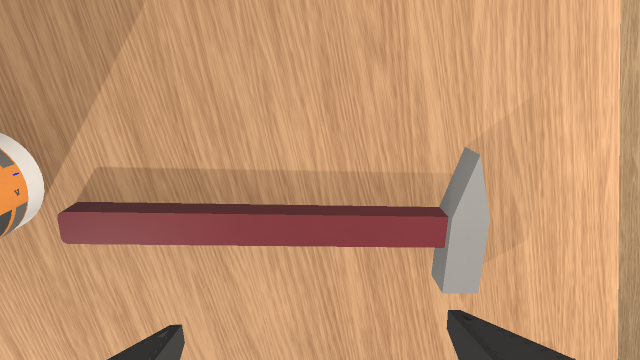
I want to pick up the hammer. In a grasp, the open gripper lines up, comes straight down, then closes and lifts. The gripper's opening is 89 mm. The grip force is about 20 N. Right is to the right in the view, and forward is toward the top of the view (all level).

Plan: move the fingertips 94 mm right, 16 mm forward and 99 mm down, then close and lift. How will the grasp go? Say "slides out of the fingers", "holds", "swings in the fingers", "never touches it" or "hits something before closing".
never touches it

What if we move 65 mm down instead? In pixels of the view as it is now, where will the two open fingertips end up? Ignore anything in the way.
(221, 247) and (402, 238)

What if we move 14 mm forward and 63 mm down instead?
(219, 222) and (405, 213)

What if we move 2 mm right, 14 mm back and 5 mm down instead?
(197, 358) and (444, 345)
